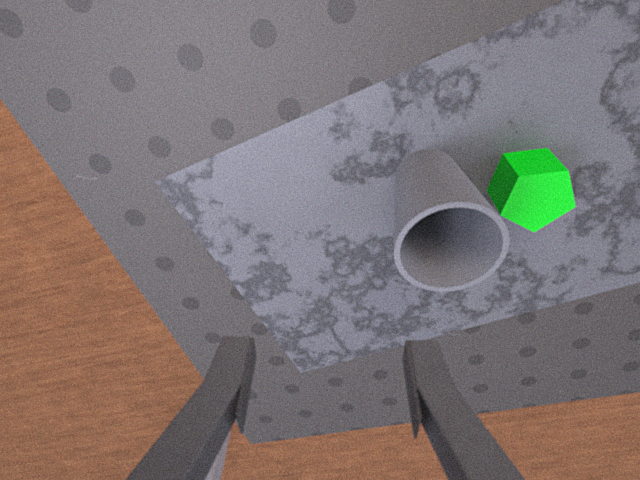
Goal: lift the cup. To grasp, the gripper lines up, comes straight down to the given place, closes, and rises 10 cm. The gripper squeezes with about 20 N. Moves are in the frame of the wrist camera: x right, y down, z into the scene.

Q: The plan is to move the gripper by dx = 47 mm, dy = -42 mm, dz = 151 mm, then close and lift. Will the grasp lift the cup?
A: Yes

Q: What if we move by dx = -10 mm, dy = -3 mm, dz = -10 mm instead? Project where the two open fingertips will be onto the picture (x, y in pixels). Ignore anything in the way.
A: (213, 344) and (372, 348)

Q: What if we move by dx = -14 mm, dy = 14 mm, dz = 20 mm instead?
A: (223, 375) and (351, 378)

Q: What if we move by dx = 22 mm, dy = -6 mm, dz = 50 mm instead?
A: (327, 302) and (434, 304)

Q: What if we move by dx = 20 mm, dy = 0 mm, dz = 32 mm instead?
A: (322, 325) and (441, 328)
